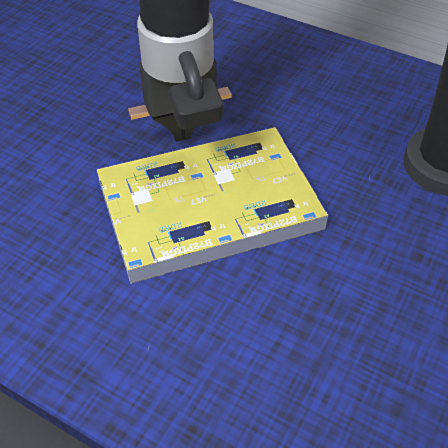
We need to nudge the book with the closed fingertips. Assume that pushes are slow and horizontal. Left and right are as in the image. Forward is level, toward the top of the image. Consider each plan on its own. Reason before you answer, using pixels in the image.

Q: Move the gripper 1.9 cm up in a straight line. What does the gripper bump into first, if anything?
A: Path of the gripper's tip: (182, 138) to (181, 126)
Height above the table: 1.3 cm to 3.2 cm
Nothing is in the way.
Answer: Nothing

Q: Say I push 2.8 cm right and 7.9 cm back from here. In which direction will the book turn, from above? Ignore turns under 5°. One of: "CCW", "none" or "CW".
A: Center of mass: (209, 198)
Path: (182, 138) to (206, 191)
The line of the push goes through the center of mass.
That leaves almost no lever to turn it.
Answer: none

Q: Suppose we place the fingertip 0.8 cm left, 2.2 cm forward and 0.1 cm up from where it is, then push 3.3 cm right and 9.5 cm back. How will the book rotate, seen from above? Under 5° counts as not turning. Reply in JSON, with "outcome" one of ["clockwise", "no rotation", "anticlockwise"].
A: Center of mass: (209, 198)
Path: (176, 124) to (204, 186)
The line of the push goes through the center of mass.
That leaves almost no lever to turn it.
Answer: {"outcome": "no rotation"}

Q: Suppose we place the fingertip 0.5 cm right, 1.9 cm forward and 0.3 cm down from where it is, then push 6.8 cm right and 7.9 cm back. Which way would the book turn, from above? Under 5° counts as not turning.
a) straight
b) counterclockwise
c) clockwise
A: Center of mass: (209, 198)
Path: (187, 129) to (250, 180)
Looking along the push, its line passes 4.9 cm left of the center of mass.
Pushing on the left turns it clockwise.
Answer: c

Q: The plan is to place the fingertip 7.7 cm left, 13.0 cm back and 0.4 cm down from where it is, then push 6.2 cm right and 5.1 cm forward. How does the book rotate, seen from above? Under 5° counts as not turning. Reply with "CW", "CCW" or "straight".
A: Center of mass: (209, 198)
Path: (98, 232) to (165, 194)
Looking along the push, its line passes 3.5 cm left of the center of mass.
Pushing on the left turns it clockwise.
Answer: CW

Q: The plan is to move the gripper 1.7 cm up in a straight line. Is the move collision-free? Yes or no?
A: Path of the gripper's tip: (182, 138) to (181, 127)
Height above the table: 1.3 cm to 3.1 cm
Nothing is in the way.
Answer: Yes

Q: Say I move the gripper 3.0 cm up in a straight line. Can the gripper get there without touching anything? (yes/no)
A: Path of the gripper's tip: (182, 138) to (181, 118)
Height above the table: 1.3 cm to 4.3 cm
Nothing is in the way.
Answer: yes

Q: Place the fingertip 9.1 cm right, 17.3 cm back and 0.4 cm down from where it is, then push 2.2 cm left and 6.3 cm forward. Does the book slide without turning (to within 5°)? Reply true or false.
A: Center of mass: (209, 198)
Path: (272, 268) to (247, 216)
Looking along the push, its line passes 2.9 cm right of the center of mass.
Pushing on the right turns it counterclockwise.
Answer: false
